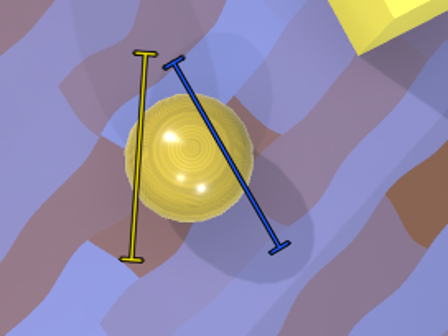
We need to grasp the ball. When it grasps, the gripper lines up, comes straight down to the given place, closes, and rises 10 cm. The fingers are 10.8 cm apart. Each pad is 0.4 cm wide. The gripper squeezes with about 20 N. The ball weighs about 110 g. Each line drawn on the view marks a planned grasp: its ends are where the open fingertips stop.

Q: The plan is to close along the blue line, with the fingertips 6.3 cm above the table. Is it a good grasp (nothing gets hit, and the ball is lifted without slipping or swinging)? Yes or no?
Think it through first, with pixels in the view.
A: Open fingertips: (173, 62) and (279, 247)
Way in: clear.
The fingers overlap it by 0.5 cm from their tips.
They meet a corner or a slope.
That's too steep for friction to hold.
Answer: No
